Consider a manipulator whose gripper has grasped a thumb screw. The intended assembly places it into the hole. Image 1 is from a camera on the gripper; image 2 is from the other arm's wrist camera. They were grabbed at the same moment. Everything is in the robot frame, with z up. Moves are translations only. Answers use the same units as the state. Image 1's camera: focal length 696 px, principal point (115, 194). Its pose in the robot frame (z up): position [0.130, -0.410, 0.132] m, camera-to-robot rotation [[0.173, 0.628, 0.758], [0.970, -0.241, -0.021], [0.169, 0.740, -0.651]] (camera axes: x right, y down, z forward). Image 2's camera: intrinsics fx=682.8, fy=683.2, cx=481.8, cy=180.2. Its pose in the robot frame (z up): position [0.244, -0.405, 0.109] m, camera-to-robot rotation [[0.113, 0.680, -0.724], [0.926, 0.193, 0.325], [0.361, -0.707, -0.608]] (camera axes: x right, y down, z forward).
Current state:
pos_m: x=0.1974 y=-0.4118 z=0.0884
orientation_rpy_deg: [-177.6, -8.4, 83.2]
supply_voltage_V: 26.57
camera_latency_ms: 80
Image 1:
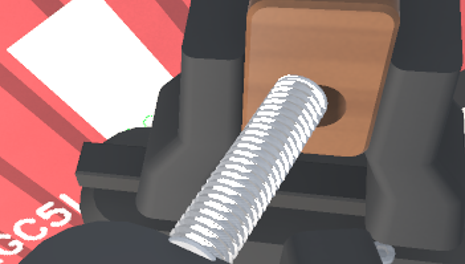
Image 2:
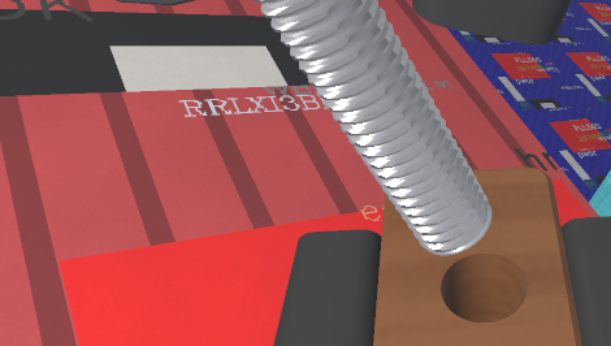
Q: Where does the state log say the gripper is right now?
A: x=0.1974 y=-0.4118 z=0.0884

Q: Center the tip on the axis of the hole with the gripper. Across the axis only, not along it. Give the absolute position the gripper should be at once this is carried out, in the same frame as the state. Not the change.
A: x=0.2025 y=-0.4099 z=0.0892
